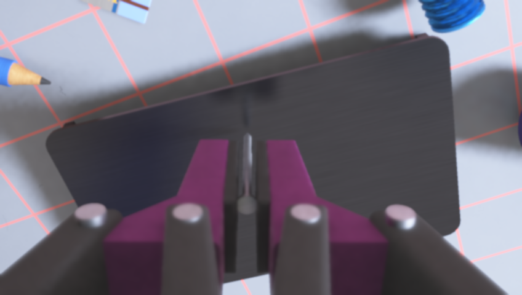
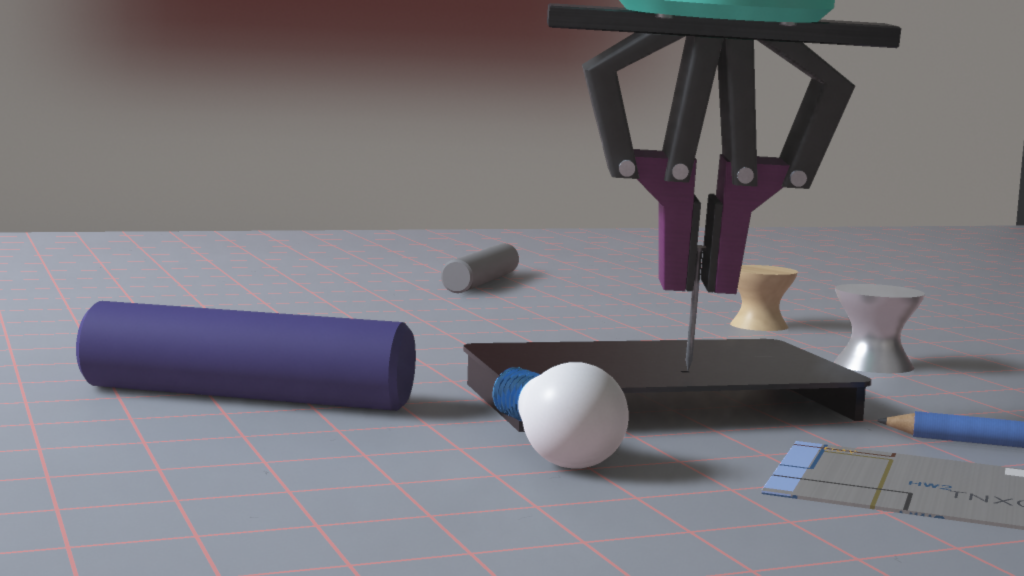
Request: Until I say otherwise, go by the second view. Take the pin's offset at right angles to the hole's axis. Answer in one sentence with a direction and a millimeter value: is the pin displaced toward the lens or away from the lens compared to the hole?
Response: It is displaced 5.5 mm toward the lens.

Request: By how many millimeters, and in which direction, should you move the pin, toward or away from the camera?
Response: 5.5 mm away from the camera

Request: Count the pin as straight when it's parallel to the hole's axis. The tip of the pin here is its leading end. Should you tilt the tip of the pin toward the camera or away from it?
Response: toward

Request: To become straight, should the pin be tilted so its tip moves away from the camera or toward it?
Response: It should be tilted so its tip moves toward the camera.

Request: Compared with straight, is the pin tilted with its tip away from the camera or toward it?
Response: It's tilted with its tip away from the camera.

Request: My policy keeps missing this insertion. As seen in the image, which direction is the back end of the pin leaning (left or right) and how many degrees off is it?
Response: Right, 2 degrees

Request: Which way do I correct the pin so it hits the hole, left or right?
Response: left
